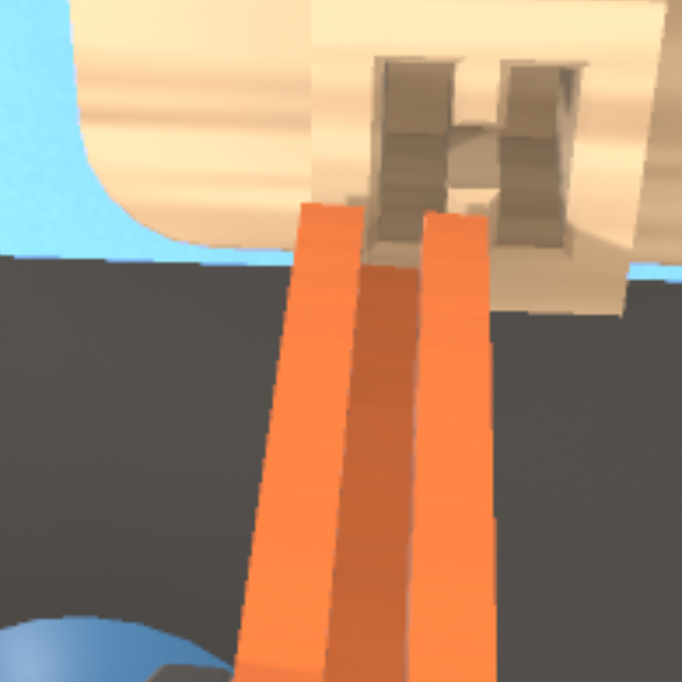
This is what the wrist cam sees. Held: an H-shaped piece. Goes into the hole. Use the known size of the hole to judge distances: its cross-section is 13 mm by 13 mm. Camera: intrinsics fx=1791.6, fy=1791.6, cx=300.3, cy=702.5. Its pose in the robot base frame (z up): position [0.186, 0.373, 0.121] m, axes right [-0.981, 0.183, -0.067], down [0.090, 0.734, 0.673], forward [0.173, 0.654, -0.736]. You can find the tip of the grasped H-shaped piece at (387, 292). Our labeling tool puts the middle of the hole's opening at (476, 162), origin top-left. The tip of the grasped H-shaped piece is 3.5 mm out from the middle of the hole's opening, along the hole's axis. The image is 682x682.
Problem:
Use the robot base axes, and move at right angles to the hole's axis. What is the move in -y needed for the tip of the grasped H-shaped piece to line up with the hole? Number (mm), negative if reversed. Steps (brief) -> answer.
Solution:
Move right ≈ 5.8 mm, along [-0.99, 0.16, 0.00]
Move away from the camera ≈ -7.9 mm, along [0.16, 0.99, 0.00]
y: 5.8 × 0.16 + -7.9 × 0.99 = -6.9 mm
Answer: 6.9
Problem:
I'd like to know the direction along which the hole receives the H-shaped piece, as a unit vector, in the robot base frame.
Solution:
[0.00, 0.00, -1.00]
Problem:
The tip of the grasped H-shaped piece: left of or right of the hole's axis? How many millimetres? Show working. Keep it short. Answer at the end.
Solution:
Tip at (387, 292), hole at (476, 162)
Gap along the axis ≈ 3.5 mm
Pushed straight in, it lands at (388, 267)
Its miss has a component of 84.4 px left
Scale that way ≈ 14.45 px/mm
Offset = 84.4 / 14.45 = 5.8 mm
Answer: Left, 5.8 mm
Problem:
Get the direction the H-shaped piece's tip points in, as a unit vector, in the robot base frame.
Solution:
[0.00, 0.00, -1.00]
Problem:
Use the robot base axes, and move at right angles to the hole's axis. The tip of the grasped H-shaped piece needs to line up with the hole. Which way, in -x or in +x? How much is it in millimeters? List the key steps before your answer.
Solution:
Move right ≈ 5.8 mm, along [-0.99, 0.16, 0.00]
Move away from the camera ≈ -7.9 mm, along [0.16, 0.99, 0.00]
x: 5.8 × -0.99 + -7.9 × 0.16 = -7.0 mm
Answer: -x, 7.0 mm
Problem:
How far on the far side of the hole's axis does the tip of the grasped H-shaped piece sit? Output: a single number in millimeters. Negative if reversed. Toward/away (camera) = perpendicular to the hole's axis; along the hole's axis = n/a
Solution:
7.9
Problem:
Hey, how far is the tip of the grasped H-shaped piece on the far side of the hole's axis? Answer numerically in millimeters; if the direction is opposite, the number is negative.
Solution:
7.9
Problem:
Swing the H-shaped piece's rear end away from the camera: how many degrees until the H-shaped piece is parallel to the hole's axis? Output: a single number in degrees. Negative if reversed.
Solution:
0
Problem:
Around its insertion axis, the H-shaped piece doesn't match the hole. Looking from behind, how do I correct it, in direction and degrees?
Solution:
Counter-clockwise by 2°
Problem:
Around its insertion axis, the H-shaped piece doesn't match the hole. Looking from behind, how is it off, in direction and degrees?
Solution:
Clockwise by 2°
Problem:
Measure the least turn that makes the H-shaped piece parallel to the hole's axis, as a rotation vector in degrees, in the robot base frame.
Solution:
[0, 0, 0]
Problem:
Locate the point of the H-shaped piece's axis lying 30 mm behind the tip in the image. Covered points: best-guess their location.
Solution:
(370, 557)
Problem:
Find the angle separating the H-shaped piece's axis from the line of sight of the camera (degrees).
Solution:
30°
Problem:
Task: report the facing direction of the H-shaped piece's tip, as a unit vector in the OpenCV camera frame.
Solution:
[0.07, -0.67, 0.74]
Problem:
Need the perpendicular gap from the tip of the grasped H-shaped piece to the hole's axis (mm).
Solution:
9.8 mm
